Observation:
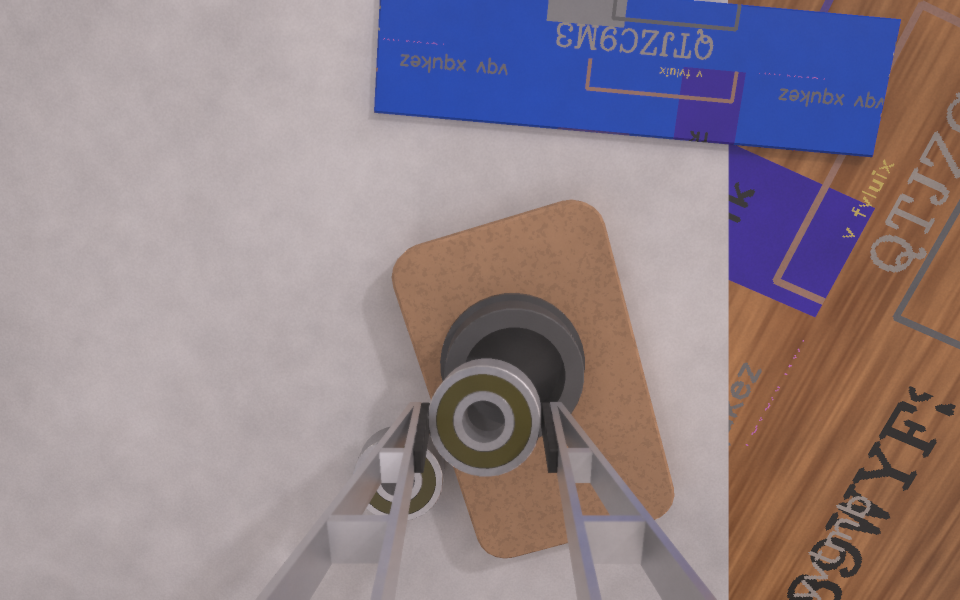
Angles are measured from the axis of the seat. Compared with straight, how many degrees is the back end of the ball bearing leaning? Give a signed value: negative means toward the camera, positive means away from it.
-7°

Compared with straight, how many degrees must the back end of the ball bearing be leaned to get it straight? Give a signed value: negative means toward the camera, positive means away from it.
+7°

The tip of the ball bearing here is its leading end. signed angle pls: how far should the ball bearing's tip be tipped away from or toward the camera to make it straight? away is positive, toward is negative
-7°

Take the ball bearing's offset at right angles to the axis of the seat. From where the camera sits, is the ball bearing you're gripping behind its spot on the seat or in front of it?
Behind

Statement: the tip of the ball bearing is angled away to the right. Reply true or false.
true

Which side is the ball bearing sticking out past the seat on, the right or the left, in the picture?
left

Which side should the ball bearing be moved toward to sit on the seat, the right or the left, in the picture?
right

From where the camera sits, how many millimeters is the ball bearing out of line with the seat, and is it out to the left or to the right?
8.6 mm, to the left
